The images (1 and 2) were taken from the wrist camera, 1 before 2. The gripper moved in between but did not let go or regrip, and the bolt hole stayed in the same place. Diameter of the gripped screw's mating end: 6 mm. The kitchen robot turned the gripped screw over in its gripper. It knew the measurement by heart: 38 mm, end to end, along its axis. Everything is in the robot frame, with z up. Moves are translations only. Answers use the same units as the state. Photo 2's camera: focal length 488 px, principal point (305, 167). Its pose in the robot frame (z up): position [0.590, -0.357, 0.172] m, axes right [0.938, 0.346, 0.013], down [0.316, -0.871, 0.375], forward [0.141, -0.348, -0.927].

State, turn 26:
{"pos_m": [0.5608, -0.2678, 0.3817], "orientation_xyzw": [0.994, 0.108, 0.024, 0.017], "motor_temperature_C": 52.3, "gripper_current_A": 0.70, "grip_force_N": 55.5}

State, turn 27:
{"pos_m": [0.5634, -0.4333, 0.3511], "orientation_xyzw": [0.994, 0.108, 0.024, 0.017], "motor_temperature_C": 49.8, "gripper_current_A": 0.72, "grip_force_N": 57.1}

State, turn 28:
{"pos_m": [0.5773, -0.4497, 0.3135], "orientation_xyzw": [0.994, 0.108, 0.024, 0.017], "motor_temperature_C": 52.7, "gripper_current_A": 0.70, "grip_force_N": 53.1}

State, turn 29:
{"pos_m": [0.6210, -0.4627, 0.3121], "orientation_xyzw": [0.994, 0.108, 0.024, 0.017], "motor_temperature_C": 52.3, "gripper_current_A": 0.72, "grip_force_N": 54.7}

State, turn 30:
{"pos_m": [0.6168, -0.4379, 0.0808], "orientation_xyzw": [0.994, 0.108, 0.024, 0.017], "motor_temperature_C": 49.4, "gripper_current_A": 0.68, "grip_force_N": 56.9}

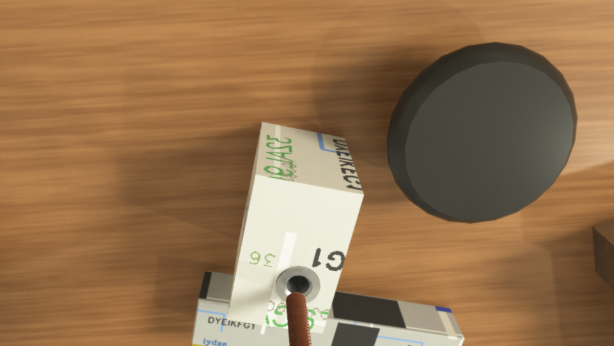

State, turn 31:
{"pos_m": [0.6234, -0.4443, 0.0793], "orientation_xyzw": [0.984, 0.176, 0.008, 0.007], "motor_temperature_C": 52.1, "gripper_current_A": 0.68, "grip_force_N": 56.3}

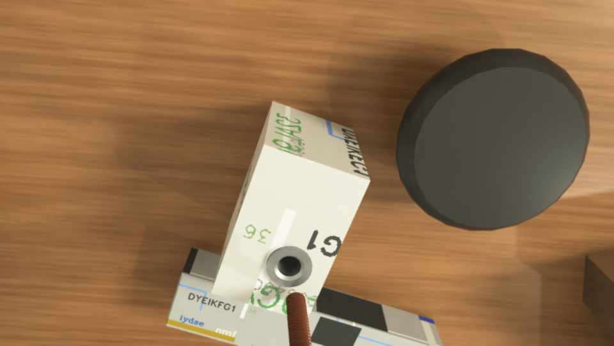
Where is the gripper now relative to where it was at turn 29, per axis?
[0.0024, 0.0184, -0.2328]
